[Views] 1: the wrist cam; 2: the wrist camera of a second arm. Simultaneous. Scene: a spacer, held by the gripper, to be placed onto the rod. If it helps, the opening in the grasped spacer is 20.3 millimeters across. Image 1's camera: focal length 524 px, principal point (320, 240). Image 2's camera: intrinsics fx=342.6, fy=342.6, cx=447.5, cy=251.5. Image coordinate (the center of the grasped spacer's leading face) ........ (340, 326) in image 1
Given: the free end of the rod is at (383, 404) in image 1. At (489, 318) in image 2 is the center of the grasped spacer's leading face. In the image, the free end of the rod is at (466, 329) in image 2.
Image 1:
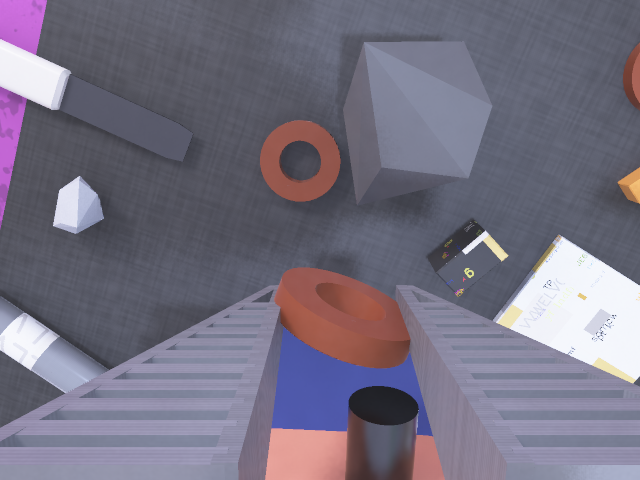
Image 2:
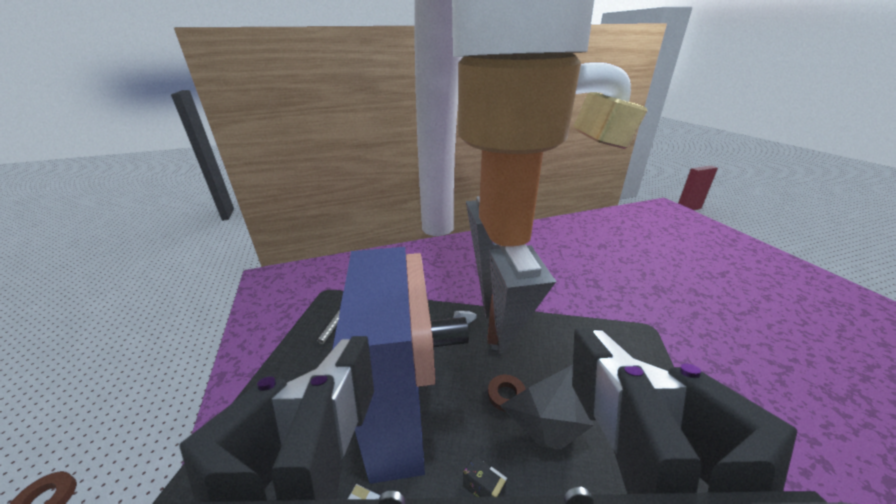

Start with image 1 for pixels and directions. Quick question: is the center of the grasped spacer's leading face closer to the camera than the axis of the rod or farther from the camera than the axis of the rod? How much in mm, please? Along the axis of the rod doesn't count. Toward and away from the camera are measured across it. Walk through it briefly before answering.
Image 1: leading end at (340, 326), rod at (383, 404)
Image 2: leading end at (489, 318), rod at (466, 329)
Let g be the gap along the axis, d the offset away from image 1's camera, and s the offset to the right in image 1
s ≈ -12.9 mm
In image 1 it looks 18.9 mm out along the axis: 0.85 g + 0.53 d + 0.03 s = 18.9
In image 2 it looks -6.7 mm across the axis (down is positive): 0.75 d + 0.66 s = -6.7
Solving: g = 21.2 mm, d = 2.4 mm
=> Farther, 2.4 mm

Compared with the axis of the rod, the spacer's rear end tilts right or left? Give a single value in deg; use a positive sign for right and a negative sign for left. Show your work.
Leading end at (340, 326)
10 mm back along its center line: (353, 294)
If it were straight, that would be at (341, 292)
The difference has a component of 12.1 px right
At about 3.75 px/mm, that's 12.1 / 3.75 = 3.2 mm
Its rear end leans asin(3.2 / 10) = 19° that way, so its leading end points left
=> 19
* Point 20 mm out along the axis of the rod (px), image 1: (387, 337)
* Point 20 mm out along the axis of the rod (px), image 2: (492, 326)
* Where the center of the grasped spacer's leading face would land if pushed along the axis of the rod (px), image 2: (463, 321)
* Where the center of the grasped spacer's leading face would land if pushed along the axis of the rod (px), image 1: (337, 395)
